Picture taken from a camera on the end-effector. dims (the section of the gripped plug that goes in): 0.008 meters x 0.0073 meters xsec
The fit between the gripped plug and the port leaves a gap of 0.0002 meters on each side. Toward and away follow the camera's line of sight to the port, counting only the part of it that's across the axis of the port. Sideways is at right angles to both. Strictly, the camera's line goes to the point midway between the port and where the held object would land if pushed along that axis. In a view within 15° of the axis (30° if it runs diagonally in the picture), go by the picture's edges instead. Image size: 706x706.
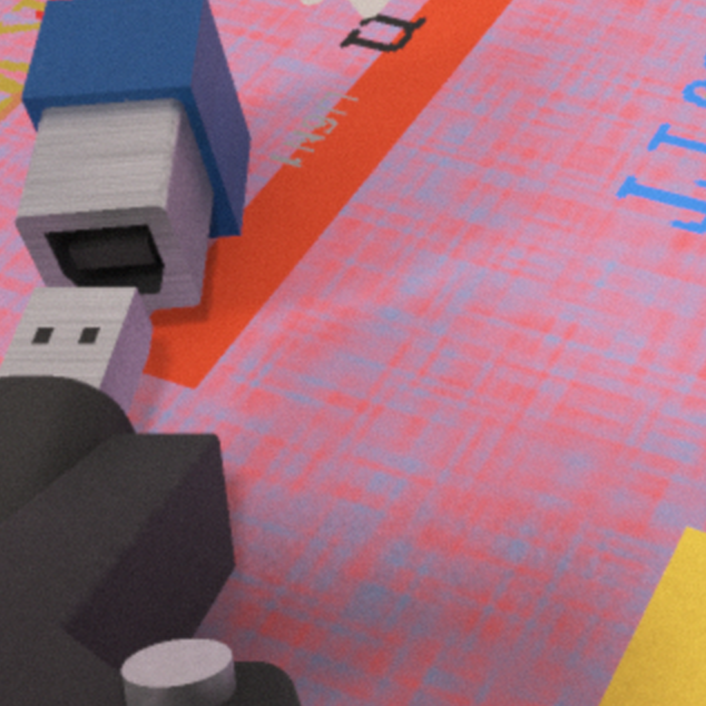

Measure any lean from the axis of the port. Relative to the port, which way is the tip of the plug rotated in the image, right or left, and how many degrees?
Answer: Right, 7 degrees
